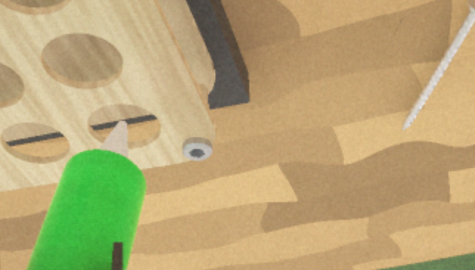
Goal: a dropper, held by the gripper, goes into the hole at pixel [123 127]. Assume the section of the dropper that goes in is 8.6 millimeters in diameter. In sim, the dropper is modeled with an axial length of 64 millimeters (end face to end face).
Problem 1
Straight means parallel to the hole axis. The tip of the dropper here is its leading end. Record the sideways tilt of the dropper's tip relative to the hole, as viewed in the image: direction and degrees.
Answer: Right, 7.9°

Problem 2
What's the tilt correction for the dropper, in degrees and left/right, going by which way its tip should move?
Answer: 7.9° left

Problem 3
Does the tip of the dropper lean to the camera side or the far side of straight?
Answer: It leans to the far side, by 14.2°.

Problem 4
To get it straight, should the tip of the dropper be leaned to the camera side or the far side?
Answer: Lean it 14.2° to the camera side.

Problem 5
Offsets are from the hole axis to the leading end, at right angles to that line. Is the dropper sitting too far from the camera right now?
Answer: No

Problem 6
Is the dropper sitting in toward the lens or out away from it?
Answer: in

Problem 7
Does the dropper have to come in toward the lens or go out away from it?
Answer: out
